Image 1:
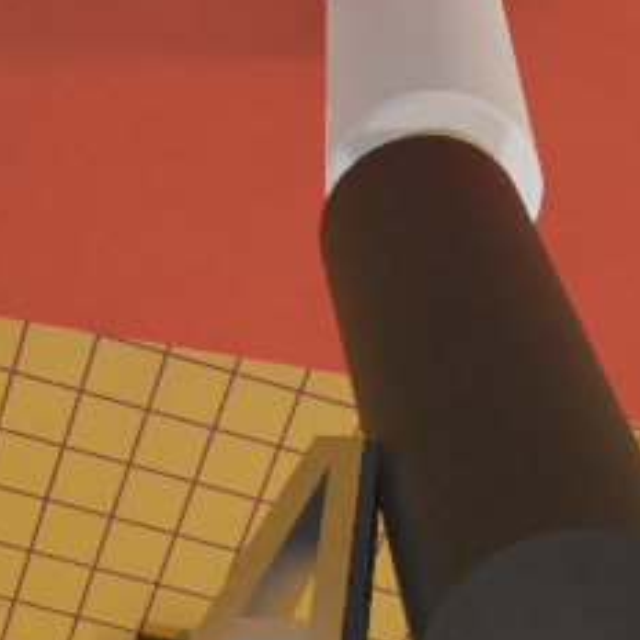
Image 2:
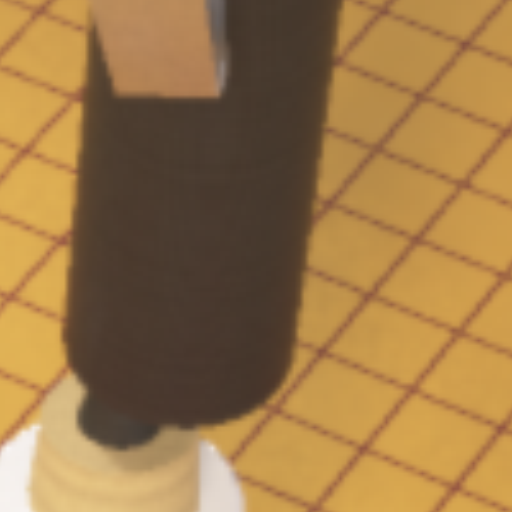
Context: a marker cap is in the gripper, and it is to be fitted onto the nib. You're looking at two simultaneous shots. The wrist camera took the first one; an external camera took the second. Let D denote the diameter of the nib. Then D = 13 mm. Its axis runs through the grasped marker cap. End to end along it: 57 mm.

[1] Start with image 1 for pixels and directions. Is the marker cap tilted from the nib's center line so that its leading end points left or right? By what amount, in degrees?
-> 6.1° left

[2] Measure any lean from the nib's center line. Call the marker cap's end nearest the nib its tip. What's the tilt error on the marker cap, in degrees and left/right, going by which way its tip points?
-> 6.1° left

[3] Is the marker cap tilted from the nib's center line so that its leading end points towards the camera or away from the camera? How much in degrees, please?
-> 1.0° away

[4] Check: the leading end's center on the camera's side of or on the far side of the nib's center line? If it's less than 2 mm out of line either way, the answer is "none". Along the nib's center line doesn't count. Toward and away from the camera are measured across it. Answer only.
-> Camera's side

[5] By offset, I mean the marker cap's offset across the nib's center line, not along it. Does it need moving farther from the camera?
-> Yes.

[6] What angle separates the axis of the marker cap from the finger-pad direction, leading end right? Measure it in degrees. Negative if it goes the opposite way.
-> -11.0
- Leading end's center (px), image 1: (421, 230)
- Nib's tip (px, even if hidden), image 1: (441, 260)
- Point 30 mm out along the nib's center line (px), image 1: (463, 455)
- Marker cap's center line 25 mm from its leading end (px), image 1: (472, 377)
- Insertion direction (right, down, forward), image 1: [-0.02, -0.52, 0.85]
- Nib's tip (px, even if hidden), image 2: (123, 367)
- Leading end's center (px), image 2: (178, 342)
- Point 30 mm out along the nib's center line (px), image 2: (148, 49)
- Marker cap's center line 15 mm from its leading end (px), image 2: (194, 202)
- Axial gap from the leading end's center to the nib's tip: 2 mm
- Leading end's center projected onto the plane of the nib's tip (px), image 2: (176, 359)
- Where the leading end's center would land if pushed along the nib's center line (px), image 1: (420, 221)

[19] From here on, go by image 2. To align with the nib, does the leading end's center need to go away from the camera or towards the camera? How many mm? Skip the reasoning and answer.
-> 1 mm towards

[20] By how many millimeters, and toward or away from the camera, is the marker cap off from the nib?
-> 1 mm away from the camera.
